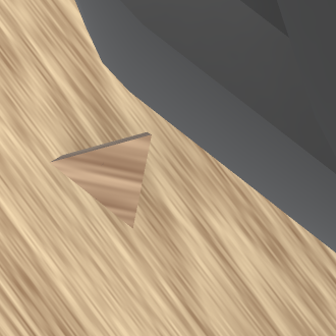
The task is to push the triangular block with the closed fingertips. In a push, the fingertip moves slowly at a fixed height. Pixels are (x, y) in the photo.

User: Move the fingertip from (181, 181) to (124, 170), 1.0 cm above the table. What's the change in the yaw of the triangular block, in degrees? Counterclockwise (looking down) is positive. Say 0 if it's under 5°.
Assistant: 0
